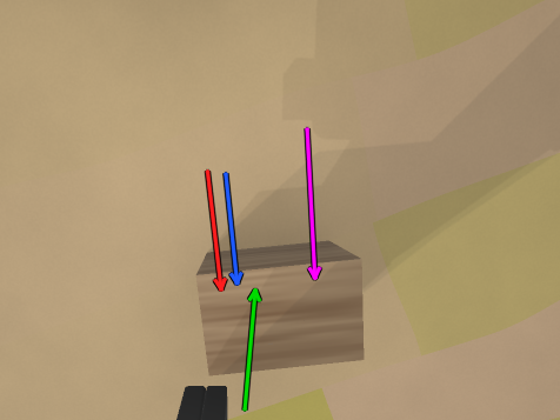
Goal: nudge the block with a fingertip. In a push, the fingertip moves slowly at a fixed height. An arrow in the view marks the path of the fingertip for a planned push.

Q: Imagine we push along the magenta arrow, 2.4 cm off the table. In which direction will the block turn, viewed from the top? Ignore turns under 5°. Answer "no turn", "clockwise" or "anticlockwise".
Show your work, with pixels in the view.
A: The push goes from [307, 129] to [315, 277].
In the view, it goes mostly down.
The center of mass is at [276, 299]. Projected to the push's height, it's at [280, 310].
The push's line passes right of the center of mass.
Pushing down, right of the center of mass, turns it clockwise.
Answer: clockwise
